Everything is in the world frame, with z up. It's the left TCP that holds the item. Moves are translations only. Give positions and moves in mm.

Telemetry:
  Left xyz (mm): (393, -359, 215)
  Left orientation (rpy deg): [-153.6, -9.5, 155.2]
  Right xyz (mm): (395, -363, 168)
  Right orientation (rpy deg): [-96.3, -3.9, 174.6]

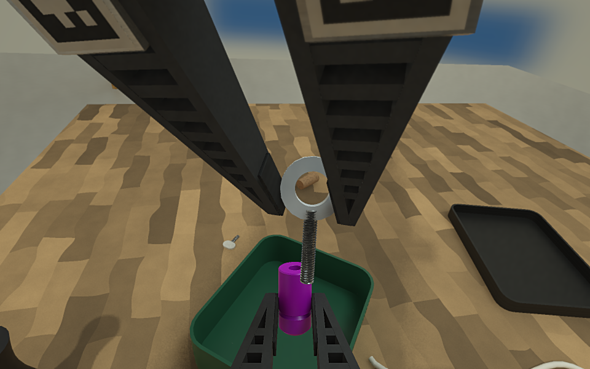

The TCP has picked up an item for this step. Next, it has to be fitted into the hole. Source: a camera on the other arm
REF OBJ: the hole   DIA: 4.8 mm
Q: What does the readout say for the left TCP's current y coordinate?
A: -359
